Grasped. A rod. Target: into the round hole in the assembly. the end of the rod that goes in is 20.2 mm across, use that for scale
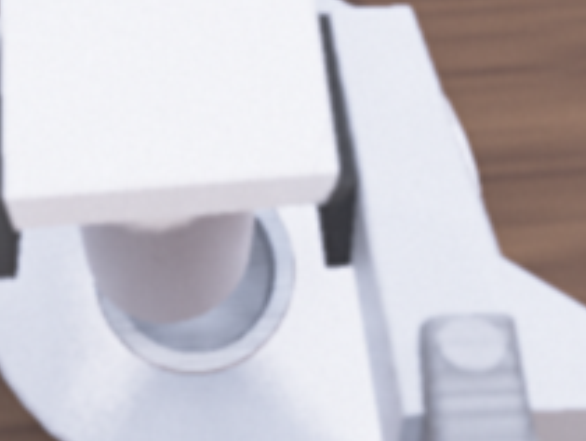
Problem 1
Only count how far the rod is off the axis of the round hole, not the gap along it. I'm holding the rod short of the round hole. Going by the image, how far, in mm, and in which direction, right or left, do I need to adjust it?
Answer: 4 mm, right
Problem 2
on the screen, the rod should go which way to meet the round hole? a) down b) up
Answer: a
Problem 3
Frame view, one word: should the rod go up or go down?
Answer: down
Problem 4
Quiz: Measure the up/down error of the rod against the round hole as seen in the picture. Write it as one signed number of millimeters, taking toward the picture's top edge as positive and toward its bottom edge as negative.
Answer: +2 mm
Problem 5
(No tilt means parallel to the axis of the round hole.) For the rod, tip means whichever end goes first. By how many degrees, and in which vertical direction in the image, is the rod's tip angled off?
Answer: 12° down
